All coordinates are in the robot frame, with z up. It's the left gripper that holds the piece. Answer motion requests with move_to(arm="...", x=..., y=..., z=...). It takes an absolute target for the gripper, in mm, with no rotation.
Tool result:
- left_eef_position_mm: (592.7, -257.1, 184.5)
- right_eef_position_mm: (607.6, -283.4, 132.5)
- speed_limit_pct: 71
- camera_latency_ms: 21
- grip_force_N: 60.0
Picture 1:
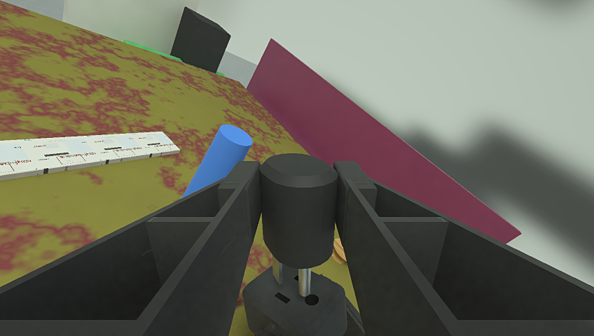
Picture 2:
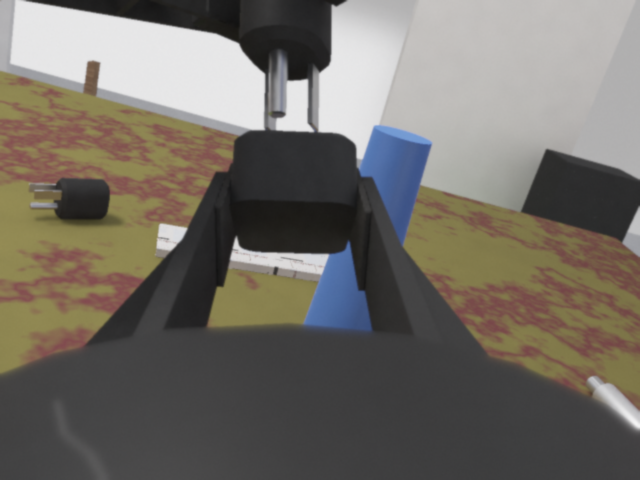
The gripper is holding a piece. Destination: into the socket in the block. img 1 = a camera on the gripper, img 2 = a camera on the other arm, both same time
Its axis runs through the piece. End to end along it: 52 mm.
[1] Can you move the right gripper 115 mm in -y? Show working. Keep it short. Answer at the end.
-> Now at (607.6, -283.4, 132.5)
Move by (0.0, -115.0, 0.0)
x: 607.6 + 0.0 = 607.6
y: -283.4 - 115.0 = -398.4
z: 132.5 + 0.0 = 132.5
=> move_to(arm="right", x=607.6, y=-398.4, z=132.5)
